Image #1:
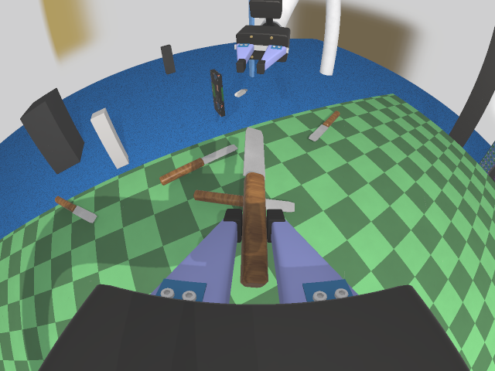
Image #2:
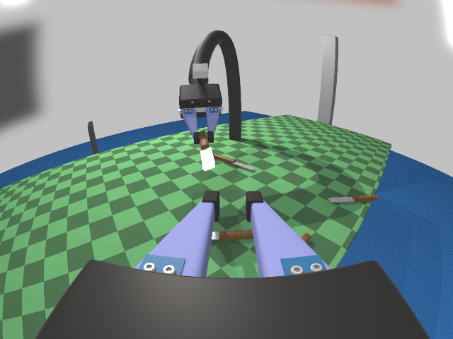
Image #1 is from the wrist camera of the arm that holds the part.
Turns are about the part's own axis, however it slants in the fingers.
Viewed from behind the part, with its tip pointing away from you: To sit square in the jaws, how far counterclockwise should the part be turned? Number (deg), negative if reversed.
19
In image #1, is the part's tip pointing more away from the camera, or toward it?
away
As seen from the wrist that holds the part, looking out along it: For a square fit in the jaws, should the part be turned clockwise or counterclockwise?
counterclockwise
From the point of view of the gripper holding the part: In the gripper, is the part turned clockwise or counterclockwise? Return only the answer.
clockwise
